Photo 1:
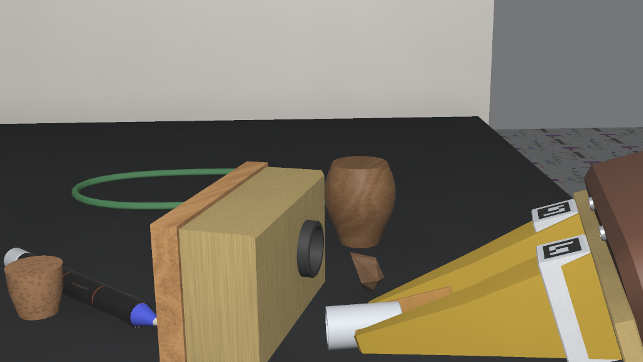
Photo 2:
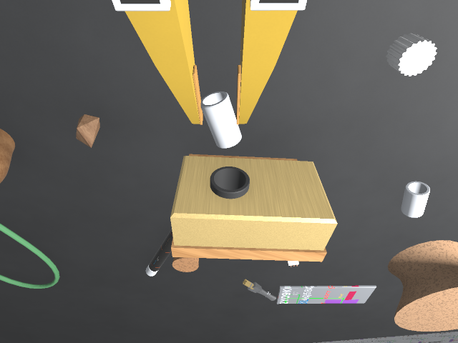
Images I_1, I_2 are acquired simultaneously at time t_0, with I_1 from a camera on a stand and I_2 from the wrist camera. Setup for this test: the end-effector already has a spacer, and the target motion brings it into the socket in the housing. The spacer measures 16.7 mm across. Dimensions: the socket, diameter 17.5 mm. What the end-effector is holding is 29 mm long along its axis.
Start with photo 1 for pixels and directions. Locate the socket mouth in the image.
[316, 249]
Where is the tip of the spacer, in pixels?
[326, 328]
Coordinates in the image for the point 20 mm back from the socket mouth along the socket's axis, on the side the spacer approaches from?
[368, 253]
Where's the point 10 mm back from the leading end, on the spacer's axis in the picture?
[352, 326]
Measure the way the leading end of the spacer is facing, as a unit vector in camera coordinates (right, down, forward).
[-1.00, 0.06, -0.07]
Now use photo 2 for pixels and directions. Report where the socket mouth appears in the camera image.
[230, 178]
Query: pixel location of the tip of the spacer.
[228, 139]
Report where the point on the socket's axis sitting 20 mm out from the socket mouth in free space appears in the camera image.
[232, 148]
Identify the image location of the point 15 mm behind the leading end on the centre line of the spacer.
[221, 119]
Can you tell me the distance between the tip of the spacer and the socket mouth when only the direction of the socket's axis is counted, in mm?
3
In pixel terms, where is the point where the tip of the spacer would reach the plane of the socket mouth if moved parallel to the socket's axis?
[228, 144]
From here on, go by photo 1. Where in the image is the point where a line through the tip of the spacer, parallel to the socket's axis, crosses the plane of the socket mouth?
[318, 327]
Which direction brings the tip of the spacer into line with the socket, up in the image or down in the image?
Up
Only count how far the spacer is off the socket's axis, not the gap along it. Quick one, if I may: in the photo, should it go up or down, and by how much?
Up, 29 mm
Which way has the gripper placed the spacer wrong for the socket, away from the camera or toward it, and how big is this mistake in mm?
Away from the camera, 14 mm.
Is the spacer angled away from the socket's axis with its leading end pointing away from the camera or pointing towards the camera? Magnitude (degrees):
18° towards
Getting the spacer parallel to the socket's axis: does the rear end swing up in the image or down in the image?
Down
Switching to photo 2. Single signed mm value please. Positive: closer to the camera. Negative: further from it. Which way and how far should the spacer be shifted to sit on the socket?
32
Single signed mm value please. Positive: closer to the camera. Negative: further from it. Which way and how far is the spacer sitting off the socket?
-32
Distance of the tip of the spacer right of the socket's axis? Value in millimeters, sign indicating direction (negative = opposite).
-2
